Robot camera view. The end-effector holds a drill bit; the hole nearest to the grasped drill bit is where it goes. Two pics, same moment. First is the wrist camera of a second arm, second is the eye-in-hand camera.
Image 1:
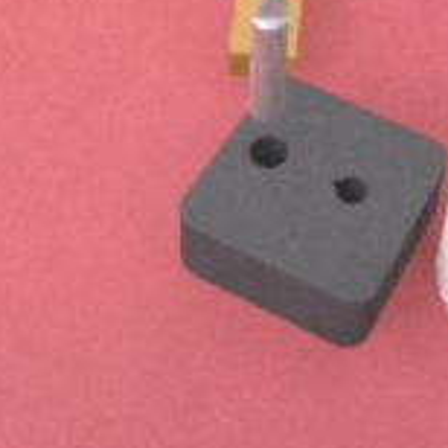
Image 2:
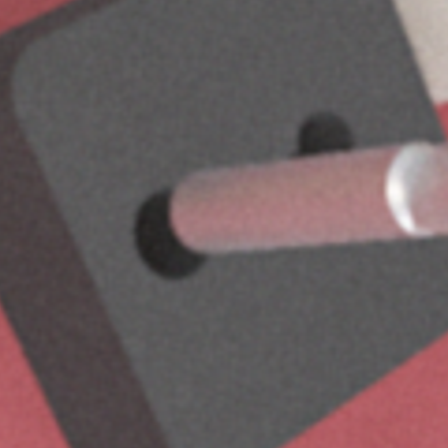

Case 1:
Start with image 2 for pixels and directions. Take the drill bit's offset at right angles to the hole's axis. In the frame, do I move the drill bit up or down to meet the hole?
down

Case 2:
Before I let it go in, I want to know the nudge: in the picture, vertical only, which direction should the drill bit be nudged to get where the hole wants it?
Down

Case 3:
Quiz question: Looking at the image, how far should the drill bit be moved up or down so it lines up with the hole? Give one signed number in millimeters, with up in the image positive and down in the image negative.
-1.6 mm

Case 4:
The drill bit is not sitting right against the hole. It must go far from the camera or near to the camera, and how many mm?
Far from the camera, by 3.2 mm.
